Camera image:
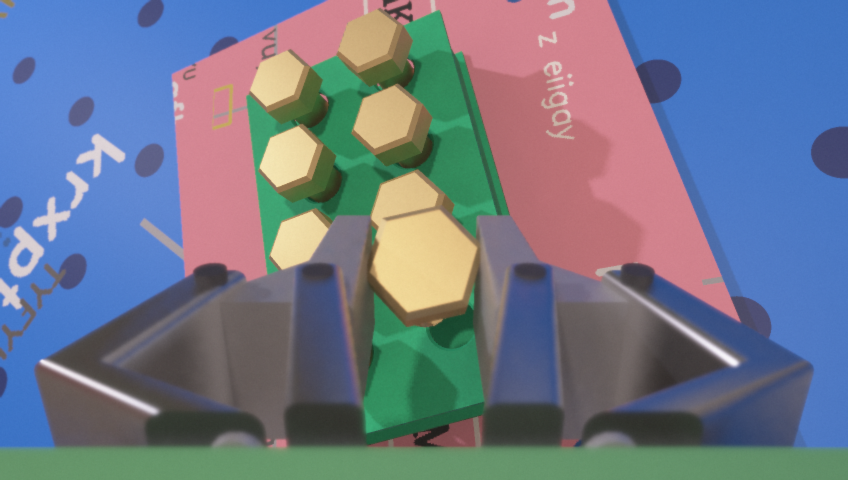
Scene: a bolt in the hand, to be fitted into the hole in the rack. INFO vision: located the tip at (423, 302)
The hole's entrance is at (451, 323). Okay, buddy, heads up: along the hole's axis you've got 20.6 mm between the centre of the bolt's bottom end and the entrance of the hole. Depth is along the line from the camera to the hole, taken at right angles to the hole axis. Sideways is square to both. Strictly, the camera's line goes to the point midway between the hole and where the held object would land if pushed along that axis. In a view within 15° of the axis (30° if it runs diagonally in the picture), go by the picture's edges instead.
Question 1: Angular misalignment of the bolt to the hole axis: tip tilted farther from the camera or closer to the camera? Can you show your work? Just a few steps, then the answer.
Tip at (423, 302)
30 mm back along its center line: (423, 275)
If it were straight, that would be at (368, 269)
The difference has a component of 45.2 px closer to the camera
At about 4.63 px/mm, that's 45.2 / 4.63 = 9.8 mm
Its rear end leans asin(9.8 / 30) = 19° that way, so its tip points farther from the camera
Answer: farther
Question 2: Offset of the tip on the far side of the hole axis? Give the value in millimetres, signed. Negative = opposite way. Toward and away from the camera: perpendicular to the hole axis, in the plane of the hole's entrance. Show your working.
Tip at (423, 302), hole at (451, 323)
Gap along the axis ≈ 20.6 mm
Pushed straight in, it lands at (451, 319)
Its miss has a component of 1.8 px farther from the camera
Scale that way ≈ 3.56 px/mm
Offset = 1.8 / 3.56 = 0.5 mm
Answer: 0.5
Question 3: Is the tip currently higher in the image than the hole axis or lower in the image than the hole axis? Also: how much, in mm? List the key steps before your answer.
Tip at (423, 302), hole at (451, 323)
Gap along the axis ≈ 20.6 mm
Pushed straight in, it lands at (451, 319)
Its miss has a component of 3.2 px up in the image
Scale that way ≈ 3.82 px/mm
Offset = 3.2 / 3.82 = 0.8 mm
Answer: higher, 0.8 mm
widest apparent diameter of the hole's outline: 50 px
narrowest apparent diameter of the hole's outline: 47 px
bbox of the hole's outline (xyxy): [428, 298, 475, 348]
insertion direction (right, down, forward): [0.35, 0.30, 0.89]
